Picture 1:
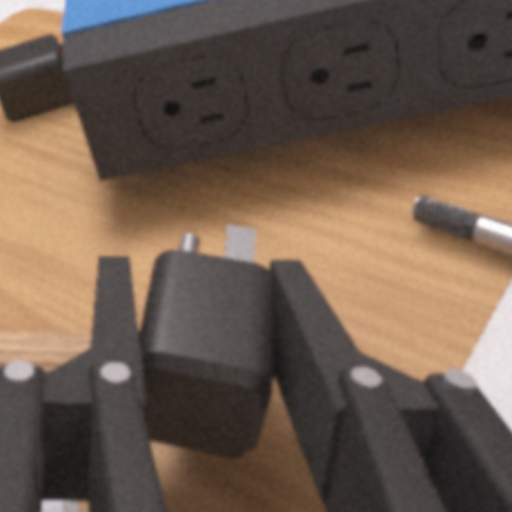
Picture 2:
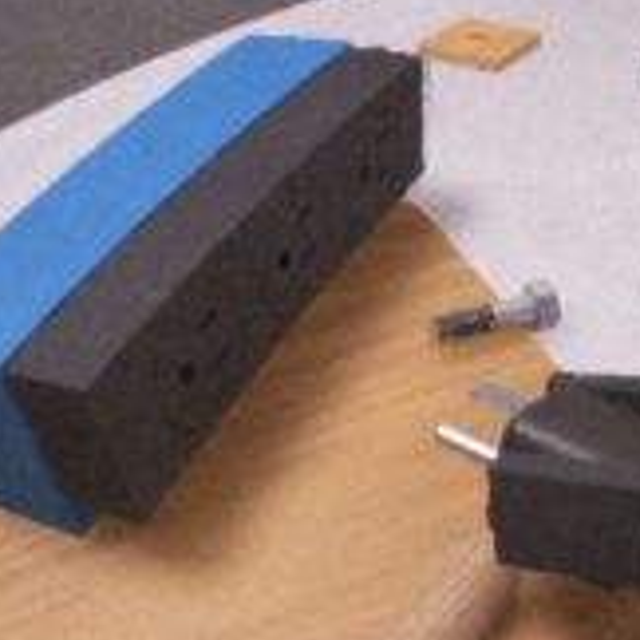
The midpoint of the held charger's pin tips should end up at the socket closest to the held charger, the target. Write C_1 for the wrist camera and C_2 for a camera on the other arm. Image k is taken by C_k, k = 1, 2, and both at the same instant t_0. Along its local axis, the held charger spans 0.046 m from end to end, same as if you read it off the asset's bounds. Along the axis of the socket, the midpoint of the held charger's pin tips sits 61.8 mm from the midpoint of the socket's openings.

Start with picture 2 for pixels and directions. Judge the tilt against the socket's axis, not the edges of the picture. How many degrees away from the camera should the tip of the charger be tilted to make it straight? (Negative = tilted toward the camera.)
-7.9°
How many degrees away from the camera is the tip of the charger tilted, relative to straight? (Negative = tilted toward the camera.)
7.9°
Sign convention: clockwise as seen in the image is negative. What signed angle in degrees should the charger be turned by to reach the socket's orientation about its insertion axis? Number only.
17.2
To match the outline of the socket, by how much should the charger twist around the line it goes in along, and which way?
Anticlockwise, 17.2°.
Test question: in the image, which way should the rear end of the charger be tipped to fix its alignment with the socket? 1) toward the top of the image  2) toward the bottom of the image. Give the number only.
1
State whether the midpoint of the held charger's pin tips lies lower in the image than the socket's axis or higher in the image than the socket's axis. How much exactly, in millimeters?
0.3 mm lower
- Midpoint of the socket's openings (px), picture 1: [190, 104]
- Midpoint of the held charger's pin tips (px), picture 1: [215, 244]
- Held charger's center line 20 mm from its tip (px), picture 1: [207, 309]
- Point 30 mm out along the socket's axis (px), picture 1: [201, 162]
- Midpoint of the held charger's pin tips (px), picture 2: [455, 422]
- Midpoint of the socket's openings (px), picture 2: [201, 355]
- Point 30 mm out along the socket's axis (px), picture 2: [317, 383]
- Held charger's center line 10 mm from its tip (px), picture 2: [497, 442]
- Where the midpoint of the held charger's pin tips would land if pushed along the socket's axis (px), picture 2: [201, 357]
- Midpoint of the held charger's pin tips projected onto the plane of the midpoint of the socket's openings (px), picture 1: [191, 105]
